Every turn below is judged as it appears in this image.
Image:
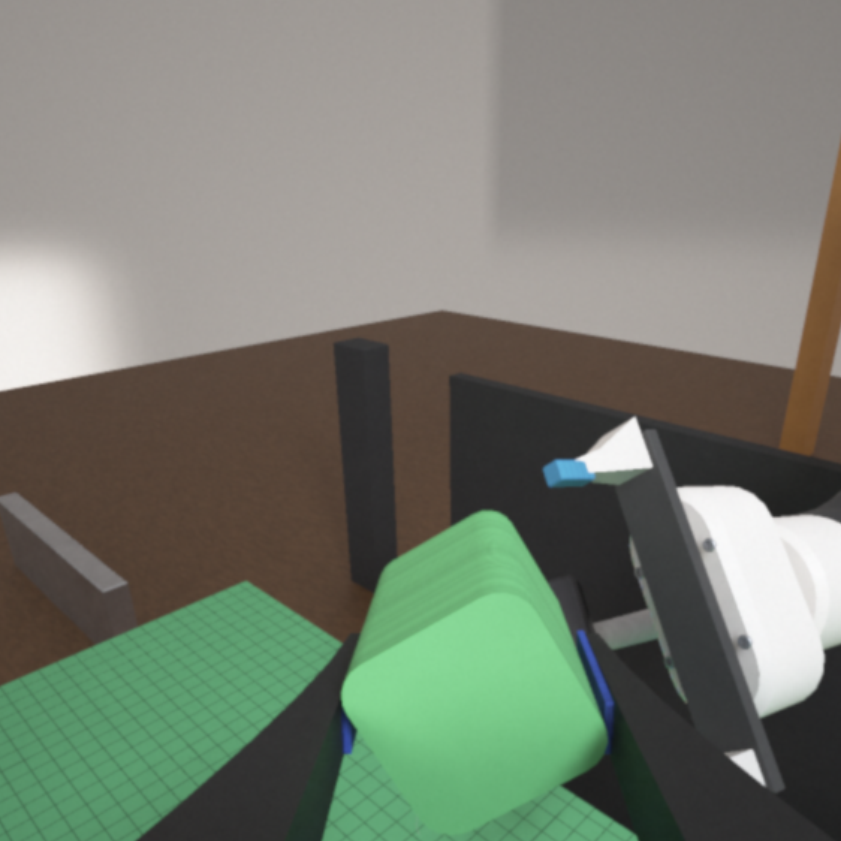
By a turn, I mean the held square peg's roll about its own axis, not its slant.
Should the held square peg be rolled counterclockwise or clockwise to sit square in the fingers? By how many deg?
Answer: 31° clockwise
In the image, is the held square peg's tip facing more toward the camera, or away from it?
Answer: away
